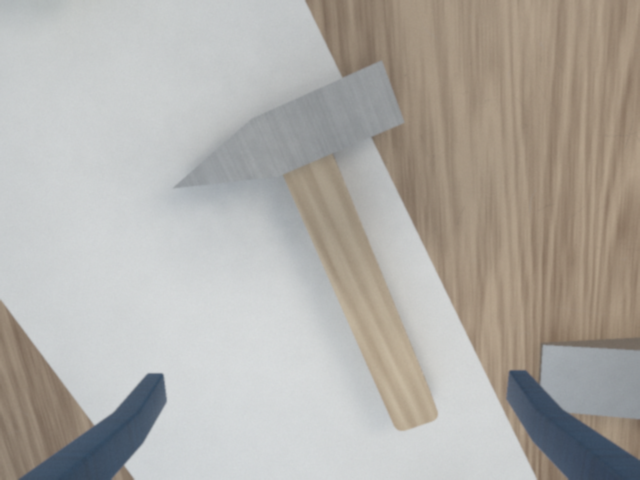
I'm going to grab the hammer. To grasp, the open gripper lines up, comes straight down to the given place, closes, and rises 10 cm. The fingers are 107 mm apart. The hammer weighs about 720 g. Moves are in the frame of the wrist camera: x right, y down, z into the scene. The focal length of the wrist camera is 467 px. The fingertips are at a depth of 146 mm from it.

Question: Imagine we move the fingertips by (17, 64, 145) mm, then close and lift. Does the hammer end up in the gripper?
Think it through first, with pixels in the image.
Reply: Open fingertips: (269, 416) and (441, 415)
Their height above the table: 7 mm
Way in: clear.
The fingers overlap it by 16 mm from their tips.
They meet a corner or a slope.
That's too steep for friction to hold.
Answer: No.

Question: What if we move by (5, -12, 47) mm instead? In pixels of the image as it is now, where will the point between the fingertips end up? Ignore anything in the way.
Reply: (343, 323)

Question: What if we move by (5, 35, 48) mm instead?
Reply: (343, 434)

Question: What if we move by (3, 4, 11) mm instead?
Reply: (344, 389)

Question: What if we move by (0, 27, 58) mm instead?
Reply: (330, 406)

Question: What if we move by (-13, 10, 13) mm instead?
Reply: (295, 403)

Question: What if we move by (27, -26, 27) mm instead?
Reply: (406, 293)

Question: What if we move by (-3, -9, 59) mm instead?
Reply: (324, 324)
